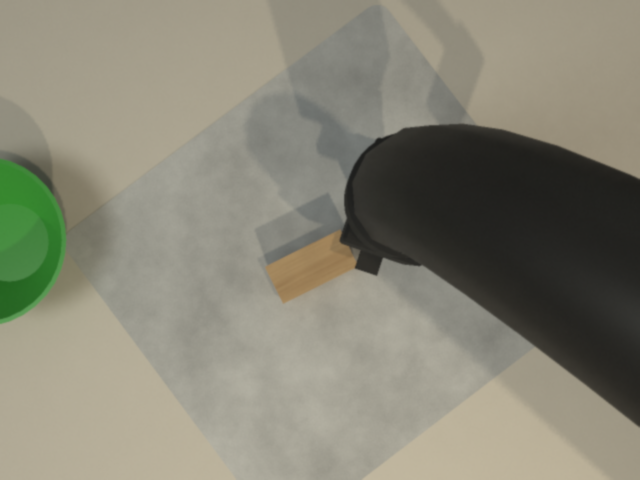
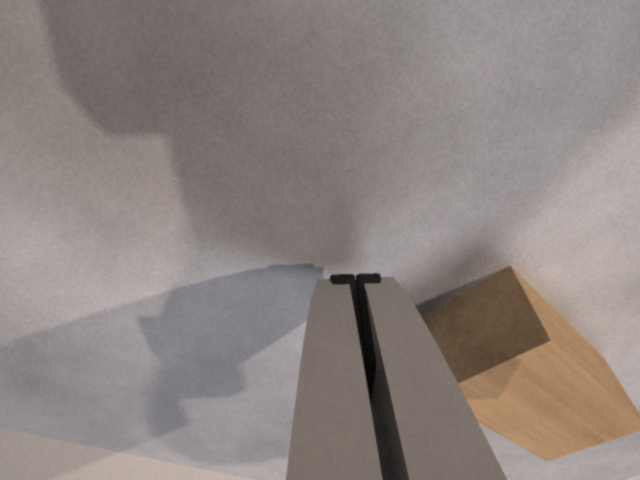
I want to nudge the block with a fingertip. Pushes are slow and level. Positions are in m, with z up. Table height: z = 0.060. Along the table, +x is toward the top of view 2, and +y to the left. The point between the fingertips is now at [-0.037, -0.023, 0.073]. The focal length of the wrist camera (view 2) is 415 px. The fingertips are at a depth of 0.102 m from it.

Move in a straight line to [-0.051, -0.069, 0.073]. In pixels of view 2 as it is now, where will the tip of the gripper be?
[519, 328]

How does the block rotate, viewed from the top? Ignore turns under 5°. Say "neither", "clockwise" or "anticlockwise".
clockwise
